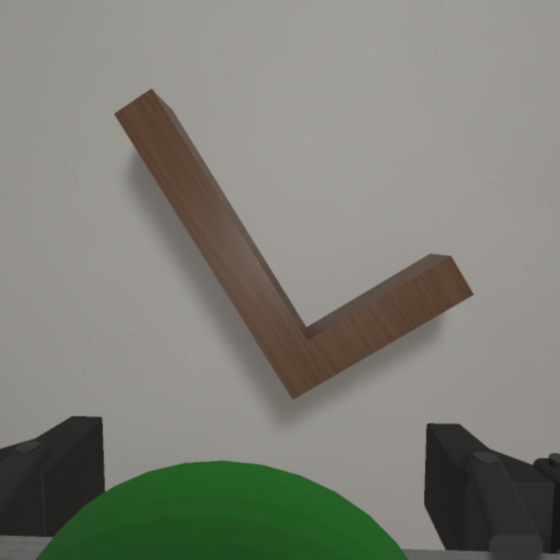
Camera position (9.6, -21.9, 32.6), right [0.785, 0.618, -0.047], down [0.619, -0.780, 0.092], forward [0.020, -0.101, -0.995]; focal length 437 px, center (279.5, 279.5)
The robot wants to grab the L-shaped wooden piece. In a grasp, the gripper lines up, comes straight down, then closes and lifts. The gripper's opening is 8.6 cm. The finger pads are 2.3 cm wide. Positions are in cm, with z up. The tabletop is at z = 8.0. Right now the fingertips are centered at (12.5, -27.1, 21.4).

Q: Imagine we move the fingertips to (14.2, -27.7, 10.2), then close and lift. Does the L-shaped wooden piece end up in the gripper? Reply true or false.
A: false

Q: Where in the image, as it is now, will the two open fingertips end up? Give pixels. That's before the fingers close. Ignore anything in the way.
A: (218, 380) and (382, 383)

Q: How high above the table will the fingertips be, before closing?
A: 2.2 cm
